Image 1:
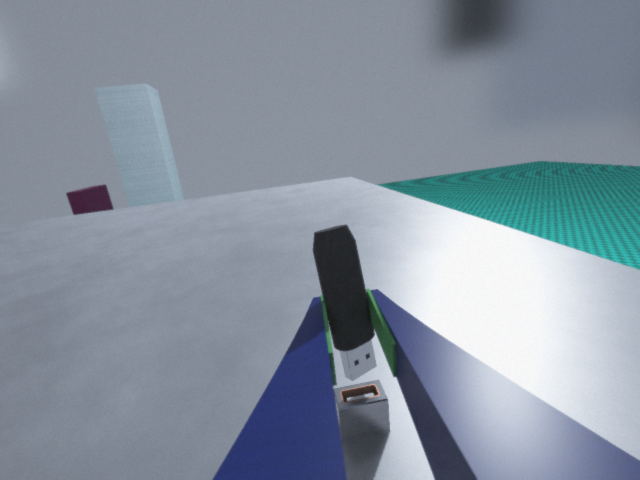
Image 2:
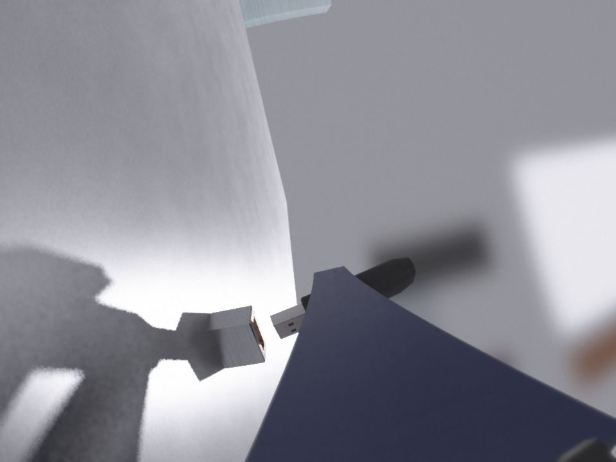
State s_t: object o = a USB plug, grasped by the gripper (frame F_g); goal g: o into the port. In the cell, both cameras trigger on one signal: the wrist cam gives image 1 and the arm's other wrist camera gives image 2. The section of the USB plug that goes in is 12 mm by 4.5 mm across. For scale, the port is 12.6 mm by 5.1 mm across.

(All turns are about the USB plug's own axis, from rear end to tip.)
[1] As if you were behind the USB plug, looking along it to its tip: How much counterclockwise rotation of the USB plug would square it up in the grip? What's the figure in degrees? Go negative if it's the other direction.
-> -30

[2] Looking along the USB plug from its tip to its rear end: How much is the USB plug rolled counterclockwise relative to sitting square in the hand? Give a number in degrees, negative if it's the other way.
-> -30
